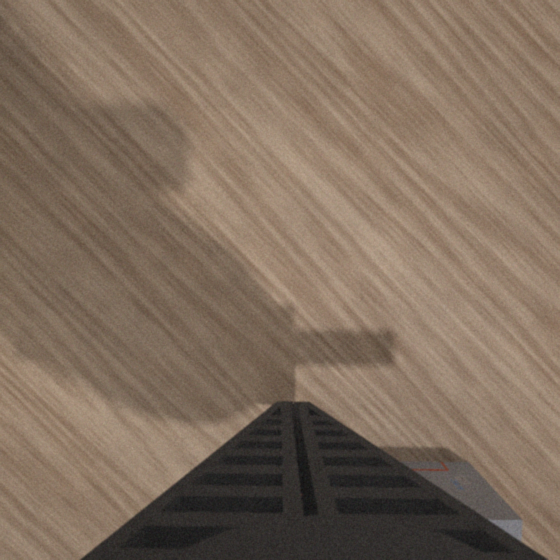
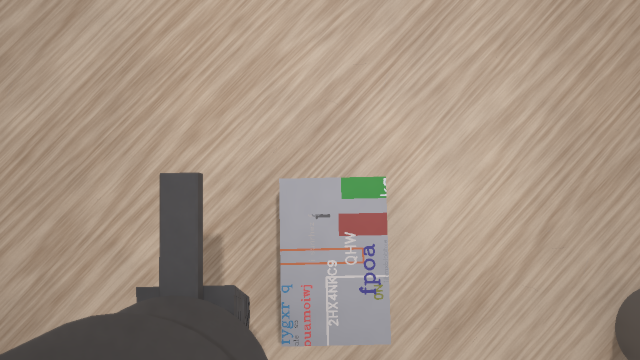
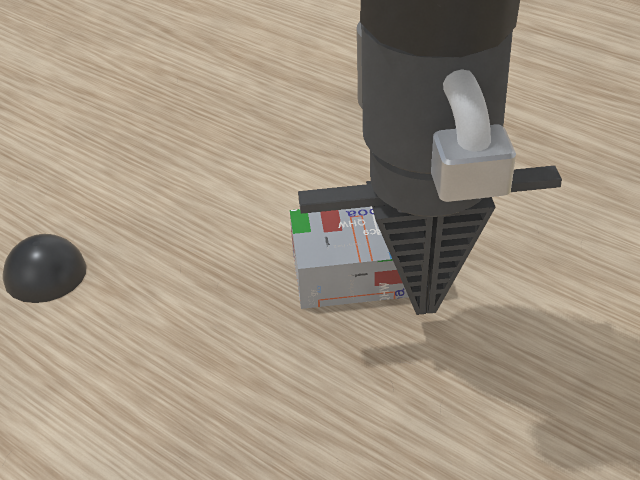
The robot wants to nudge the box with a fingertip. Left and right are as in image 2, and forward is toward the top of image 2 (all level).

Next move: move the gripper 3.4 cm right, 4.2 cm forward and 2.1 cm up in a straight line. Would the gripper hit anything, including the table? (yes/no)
yes
